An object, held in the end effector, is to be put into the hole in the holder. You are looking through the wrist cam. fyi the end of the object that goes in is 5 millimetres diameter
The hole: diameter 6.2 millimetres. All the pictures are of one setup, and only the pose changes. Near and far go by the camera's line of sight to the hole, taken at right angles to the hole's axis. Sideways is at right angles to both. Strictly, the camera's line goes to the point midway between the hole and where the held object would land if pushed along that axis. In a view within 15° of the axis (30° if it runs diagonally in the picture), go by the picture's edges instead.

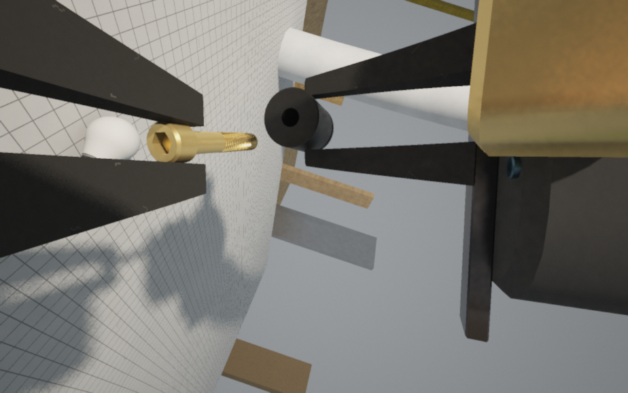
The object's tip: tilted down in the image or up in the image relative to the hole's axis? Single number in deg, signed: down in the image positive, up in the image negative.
-7

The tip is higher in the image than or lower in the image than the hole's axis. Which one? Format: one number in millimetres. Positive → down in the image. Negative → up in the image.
+11.3

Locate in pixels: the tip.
(250, 141)

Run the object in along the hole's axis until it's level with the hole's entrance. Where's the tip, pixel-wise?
(268, 145)

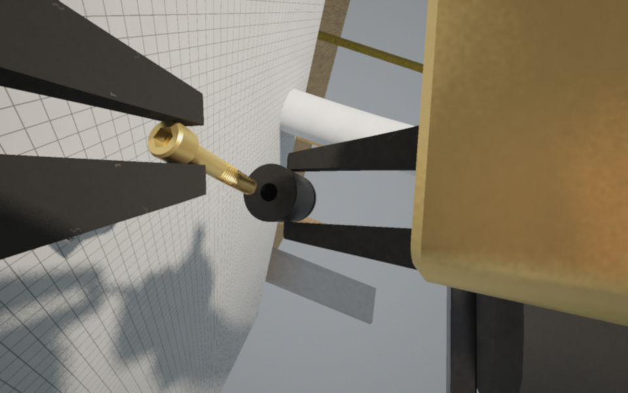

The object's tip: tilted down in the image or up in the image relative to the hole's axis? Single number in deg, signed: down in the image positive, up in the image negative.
+9

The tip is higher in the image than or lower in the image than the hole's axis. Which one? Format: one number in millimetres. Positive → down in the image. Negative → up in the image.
-0.2

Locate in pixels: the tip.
(249, 186)

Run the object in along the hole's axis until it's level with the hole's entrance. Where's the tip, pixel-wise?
(264, 190)

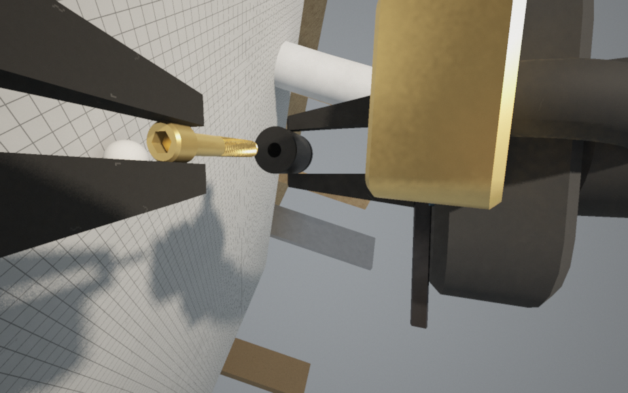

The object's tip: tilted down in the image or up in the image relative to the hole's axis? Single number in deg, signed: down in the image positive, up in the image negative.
-3

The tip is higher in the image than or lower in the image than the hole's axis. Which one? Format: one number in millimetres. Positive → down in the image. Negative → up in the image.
+1.1

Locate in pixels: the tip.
(250, 148)

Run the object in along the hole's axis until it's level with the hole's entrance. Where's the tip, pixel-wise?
(287, 155)

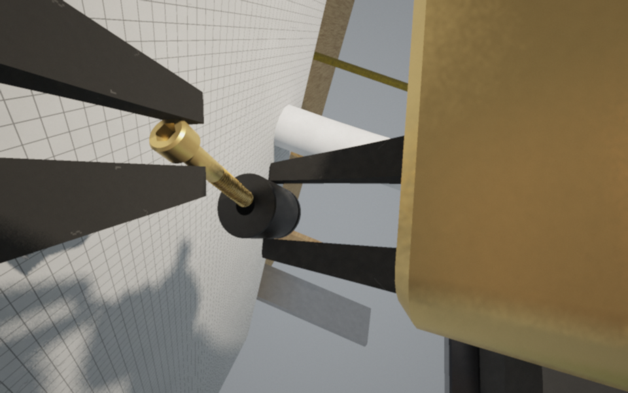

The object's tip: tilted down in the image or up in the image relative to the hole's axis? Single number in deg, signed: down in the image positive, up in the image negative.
+14

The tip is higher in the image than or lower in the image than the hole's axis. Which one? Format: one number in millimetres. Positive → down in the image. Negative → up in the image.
-1.6

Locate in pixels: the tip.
(245, 199)

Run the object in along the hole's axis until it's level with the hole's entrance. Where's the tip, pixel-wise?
(246, 199)

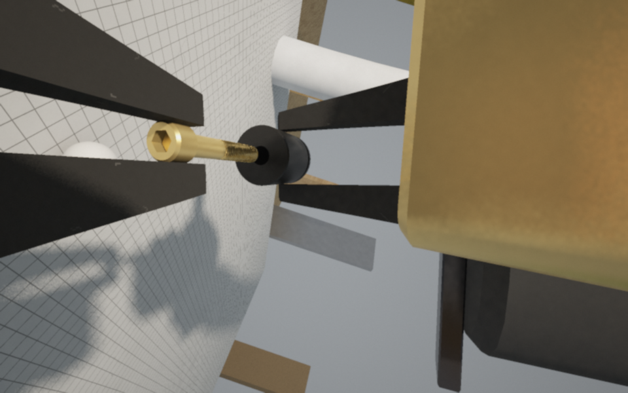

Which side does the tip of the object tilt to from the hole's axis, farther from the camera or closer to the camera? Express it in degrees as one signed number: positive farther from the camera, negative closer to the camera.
0

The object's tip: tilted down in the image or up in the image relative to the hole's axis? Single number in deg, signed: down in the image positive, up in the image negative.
0

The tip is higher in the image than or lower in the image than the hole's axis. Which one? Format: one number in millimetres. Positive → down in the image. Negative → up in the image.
0.0

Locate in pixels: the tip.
(250, 154)

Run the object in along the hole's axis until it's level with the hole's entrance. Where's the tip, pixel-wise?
(260, 155)

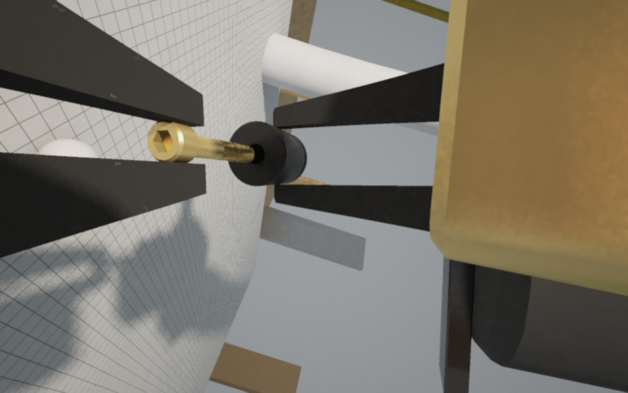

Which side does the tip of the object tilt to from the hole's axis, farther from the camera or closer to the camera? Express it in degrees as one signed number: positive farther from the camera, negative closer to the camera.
+1

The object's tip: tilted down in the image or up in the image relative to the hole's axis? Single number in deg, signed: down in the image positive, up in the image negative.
0

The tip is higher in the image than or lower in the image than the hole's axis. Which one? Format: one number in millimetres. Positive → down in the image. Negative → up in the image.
+0.5

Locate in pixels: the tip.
(247, 154)

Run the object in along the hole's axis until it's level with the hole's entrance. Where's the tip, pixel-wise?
(248, 154)

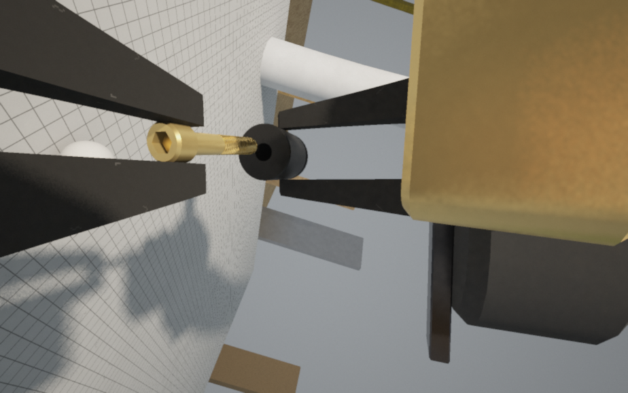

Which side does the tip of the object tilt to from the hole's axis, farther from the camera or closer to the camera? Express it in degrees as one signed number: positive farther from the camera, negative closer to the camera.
-1

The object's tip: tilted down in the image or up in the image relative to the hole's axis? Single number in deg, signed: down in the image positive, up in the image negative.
-5

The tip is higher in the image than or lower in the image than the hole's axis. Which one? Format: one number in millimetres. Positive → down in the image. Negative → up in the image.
-1.0

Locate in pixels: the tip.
(250, 145)

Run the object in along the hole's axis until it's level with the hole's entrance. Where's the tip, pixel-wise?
(265, 149)
